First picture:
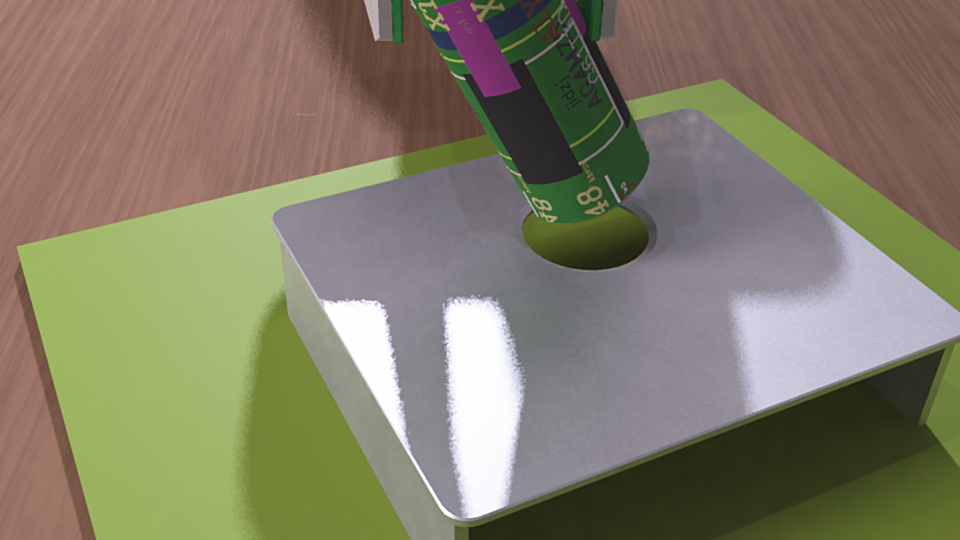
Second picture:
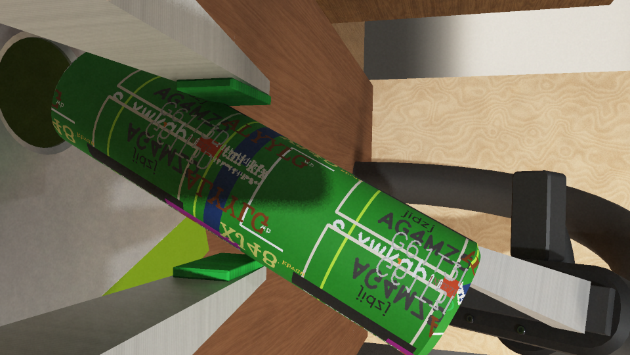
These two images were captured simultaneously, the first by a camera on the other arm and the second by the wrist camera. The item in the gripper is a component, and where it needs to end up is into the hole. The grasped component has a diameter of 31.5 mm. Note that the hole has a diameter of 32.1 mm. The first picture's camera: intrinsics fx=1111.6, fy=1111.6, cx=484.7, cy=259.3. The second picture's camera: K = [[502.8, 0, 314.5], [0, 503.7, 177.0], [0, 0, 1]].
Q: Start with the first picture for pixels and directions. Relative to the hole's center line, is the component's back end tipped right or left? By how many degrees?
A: 27 degrees left
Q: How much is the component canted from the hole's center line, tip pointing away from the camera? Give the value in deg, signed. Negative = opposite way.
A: 6
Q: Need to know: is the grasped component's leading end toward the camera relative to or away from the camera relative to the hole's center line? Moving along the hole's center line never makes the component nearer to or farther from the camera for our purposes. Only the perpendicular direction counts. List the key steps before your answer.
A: The first picture: tip at (591, 183), hole at (585, 228)
The second picture: tip at (92, 92), hole at (46, 93)
Let g be the gap along the axis, d the offset away from the first picture's camera, and s the offset to the right in the first picture
s ≈ 0.5 mm
In the first picture it looks 10.9 mm out along the axis: 0.82 g + 0.58 d = 10.9
In the second picture it looks 11.9 mm out along the axis: 0.73 g - 0.63 d + 0.26 s = 11.9
Solving: g = 14.6 mm, d = -1.8 mm
Answer: toward
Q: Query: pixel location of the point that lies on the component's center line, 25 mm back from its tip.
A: (549, 104)
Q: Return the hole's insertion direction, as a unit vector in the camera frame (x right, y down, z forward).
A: [-0.02, 0.80, 0.60]
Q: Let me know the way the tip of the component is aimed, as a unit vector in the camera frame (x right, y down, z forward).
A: [0.45, 0.69, 0.57]
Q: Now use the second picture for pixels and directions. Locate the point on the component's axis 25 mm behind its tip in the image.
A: (159, 131)
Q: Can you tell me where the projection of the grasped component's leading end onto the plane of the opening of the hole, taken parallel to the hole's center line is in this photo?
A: (51, 93)
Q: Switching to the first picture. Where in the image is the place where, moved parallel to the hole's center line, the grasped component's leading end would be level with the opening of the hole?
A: (587, 232)
